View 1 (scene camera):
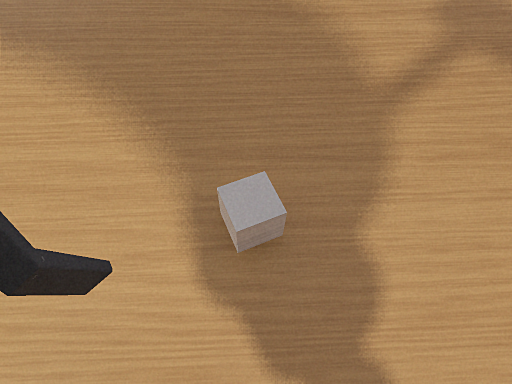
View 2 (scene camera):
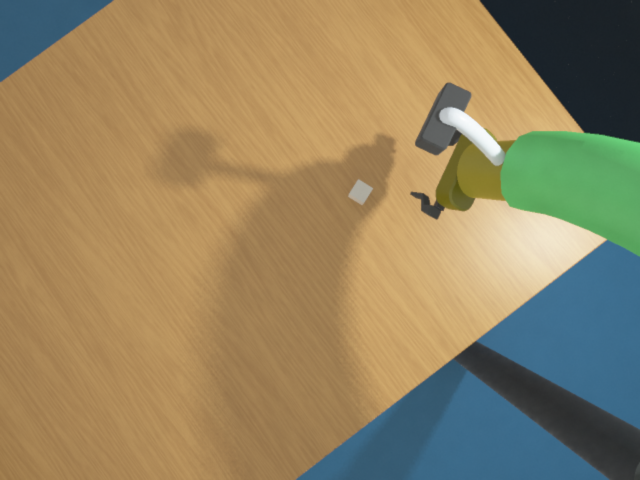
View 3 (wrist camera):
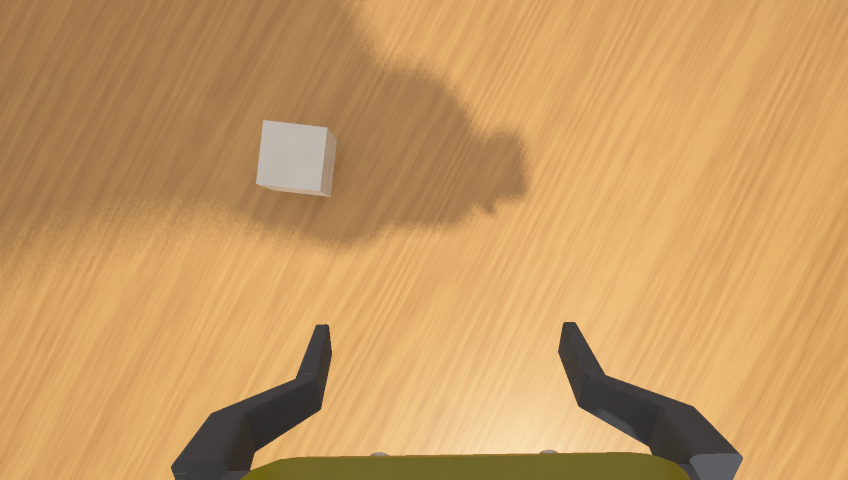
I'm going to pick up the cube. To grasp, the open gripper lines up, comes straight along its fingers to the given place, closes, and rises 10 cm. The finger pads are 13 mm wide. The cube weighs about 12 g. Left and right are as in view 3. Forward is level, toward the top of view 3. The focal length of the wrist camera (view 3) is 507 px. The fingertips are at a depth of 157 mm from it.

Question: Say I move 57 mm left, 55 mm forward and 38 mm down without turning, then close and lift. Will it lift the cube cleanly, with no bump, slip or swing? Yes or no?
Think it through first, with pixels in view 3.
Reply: Open fingertips: [195, 177] and [382, 176]
Their height above the table: 20 mm
Way in: clear.
The fingers overlap it by 6 mm from their tips.
Width at the pads: 24 mm
Once gripped, the pads press on it head-on.
Weight: about 12 g
Center of mass: [298, 160]
The pads can hold that.
Answer: Yes
